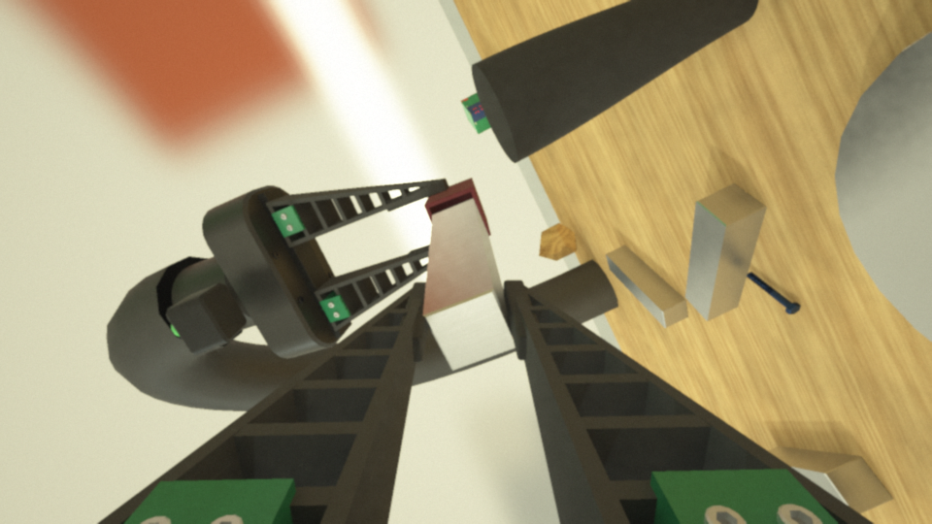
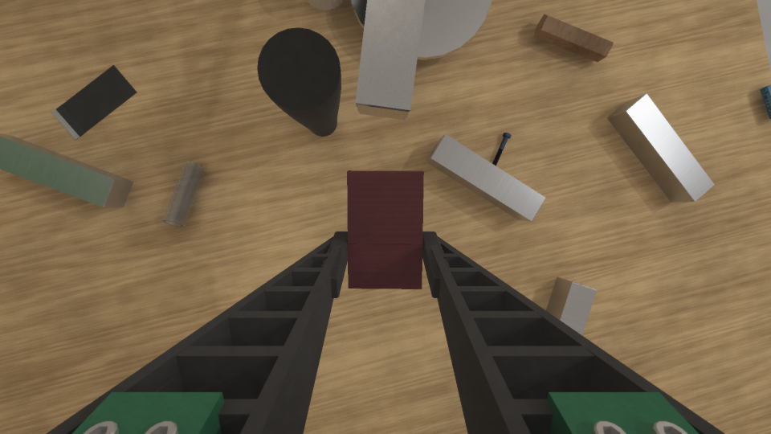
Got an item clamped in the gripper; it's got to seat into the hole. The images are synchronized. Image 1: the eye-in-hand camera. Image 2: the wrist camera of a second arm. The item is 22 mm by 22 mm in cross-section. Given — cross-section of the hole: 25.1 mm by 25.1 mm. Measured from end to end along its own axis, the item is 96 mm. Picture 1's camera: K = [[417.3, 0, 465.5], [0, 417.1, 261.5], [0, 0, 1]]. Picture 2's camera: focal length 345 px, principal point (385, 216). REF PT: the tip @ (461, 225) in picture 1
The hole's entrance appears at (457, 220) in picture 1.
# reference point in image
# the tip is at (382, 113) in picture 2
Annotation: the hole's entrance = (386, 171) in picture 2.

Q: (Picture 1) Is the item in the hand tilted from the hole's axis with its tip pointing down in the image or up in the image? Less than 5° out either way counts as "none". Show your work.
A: Tip at (461, 225)
50 mm back along its center line: (465, 267)
If it were straight, that would be at (460, 253)
The difference has a component of 14.2 px down in the image
At about 2.41 px/mm, that's 14.2 / 2.41 = 5.9 mm
Its rear end leans asin(5.9 / 50) = 7° that way, so its tip points up in the image
Answer: up
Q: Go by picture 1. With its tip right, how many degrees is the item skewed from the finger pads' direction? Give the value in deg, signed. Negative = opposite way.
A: -2
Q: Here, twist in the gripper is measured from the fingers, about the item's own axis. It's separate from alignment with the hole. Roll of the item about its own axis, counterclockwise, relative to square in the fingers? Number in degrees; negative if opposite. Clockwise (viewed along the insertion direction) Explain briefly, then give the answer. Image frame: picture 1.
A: Across its tip, its midline runs from (442, 233) to (480, 218)
Square in the fingers, that would run from (440, 226) to (481, 225)
So it's rolled about 21° counterclockwise
Answer: 21
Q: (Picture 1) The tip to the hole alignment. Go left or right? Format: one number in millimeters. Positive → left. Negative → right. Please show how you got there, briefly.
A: Tip at (461, 225), hole at (457, 220)
Gap along the axis ≈ 24.8 mm
Pushed straight in, it lands at (461, 216)
Its miss has a component of 3.7 px right
Scale that way ≈ 1.77 px/mm
Offset = 3.7 / 1.77 = 2.1 mm
Answer: 2.1
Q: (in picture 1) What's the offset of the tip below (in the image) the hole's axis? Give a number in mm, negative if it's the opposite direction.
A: -2.5
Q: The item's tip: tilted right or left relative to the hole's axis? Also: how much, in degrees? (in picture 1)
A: 2° left
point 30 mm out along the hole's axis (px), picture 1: (456, 233)
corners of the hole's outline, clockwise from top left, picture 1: (428, 207), (470, 191), (486, 233), (445, 248)
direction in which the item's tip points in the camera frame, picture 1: [-0.04, -0.41, 0.91]
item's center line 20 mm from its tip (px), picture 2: (388, 64)
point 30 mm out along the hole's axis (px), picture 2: (386, 99)
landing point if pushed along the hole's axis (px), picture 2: (382, 171)
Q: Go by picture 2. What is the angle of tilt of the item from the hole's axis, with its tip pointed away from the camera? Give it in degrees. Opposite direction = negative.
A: 0
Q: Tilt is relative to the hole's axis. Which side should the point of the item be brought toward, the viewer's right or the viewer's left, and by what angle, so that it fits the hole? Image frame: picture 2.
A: The viewer's right, 7°
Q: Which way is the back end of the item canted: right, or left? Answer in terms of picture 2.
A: It's canted right.
